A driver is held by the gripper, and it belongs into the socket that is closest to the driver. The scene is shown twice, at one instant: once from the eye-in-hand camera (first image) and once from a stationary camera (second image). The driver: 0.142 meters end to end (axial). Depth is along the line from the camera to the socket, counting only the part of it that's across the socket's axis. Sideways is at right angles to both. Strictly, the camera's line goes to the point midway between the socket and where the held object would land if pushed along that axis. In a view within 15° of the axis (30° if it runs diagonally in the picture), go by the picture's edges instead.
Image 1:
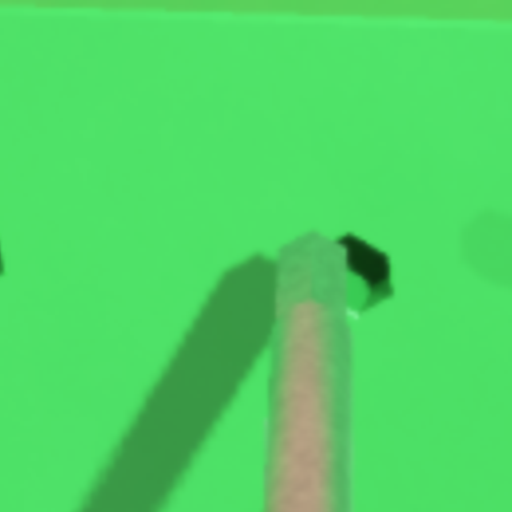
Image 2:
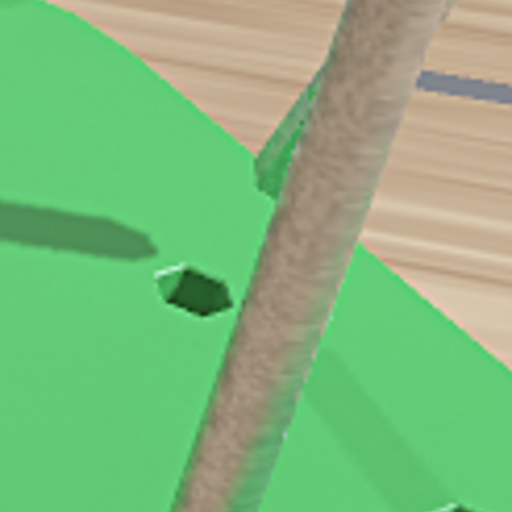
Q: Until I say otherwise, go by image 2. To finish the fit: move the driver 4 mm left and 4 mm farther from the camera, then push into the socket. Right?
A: No. That move goes the wrong way. Swing the driver's tail end 13 deg left and 10 deg farther from the camera, pivoting on its leading end. Twist it 5 deg counterclockwise, as seen from its tail end. Move the driver 4 mm left and 4 mm closer to the camera. Then slide it straight in.
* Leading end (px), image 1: (313, 264)
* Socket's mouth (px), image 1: (352, 275)
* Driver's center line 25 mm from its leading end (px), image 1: (308, 464)
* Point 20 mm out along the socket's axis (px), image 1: (270, 422)
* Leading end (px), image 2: (280, 183)
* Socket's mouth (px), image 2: (193, 290)
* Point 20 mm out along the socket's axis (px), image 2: (264, 79)
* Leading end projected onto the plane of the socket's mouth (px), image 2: (248, 275)
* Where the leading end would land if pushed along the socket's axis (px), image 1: (349, 201)

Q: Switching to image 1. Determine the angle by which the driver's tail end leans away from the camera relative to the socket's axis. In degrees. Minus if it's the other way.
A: -9

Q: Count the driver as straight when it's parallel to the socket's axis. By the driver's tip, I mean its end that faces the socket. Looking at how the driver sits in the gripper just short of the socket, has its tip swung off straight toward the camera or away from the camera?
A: Its tip has swung 9° away from the camera.
